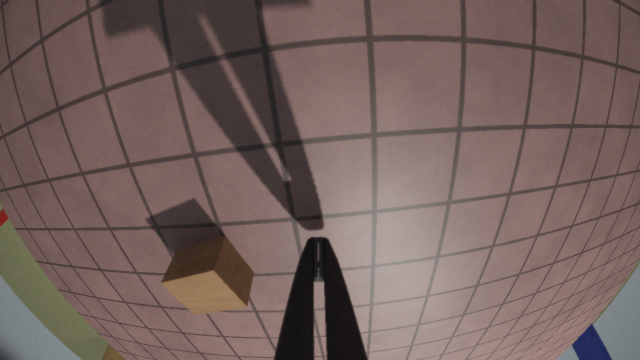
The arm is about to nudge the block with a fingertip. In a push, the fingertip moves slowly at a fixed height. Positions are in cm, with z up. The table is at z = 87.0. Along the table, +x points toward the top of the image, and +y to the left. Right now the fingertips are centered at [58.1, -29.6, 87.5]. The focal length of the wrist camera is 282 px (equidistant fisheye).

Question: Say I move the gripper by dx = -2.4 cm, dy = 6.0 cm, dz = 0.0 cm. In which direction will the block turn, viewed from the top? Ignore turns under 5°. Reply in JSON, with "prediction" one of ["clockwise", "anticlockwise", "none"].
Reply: {"prediction": "none"}
